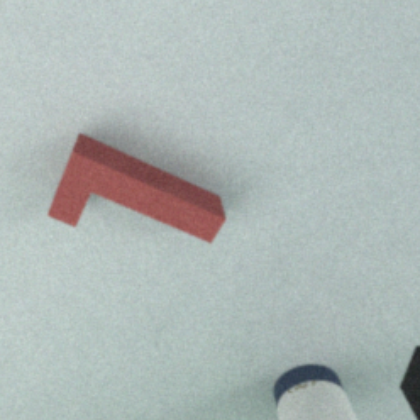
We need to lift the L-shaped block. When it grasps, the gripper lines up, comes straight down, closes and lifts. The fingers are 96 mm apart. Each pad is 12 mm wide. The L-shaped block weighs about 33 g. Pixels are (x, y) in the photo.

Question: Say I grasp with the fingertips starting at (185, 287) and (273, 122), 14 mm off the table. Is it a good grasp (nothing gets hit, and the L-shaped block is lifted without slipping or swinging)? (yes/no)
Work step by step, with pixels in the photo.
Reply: Way in: clear.
The fingers overlap it by 12 mm from their tips.
Width at the pads: 13 mm
Once gripped, the pads press on it head-on.
Weight: about 33 g
Center of mass: (130, 189), 44 mm horizontally from the middle of where it's gripped
The pads can hold that.
Answer: yes
